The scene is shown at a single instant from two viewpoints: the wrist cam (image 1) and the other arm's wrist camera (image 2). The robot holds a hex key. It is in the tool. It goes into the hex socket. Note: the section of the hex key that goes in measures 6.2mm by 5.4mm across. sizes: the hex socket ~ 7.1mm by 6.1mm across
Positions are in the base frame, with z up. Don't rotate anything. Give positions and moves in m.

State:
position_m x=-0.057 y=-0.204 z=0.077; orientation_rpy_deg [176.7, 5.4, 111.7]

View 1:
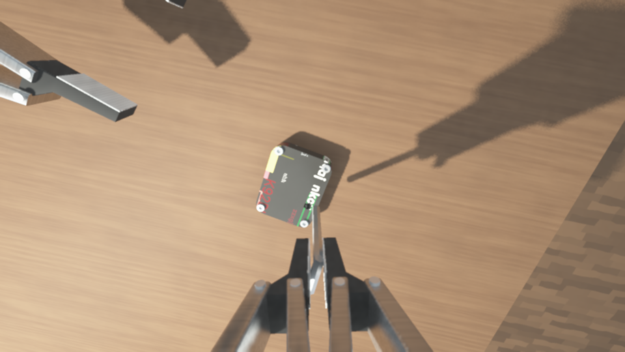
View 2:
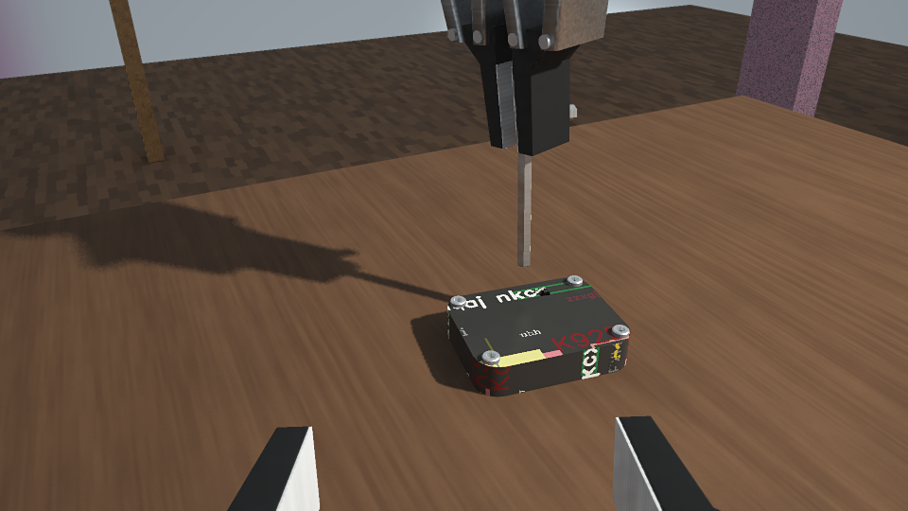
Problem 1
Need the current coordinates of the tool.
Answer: x=-0.057 y=-0.204 z=0.077
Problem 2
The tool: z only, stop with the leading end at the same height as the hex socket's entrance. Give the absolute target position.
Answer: x=-0.057 y=-0.204 z=0.065
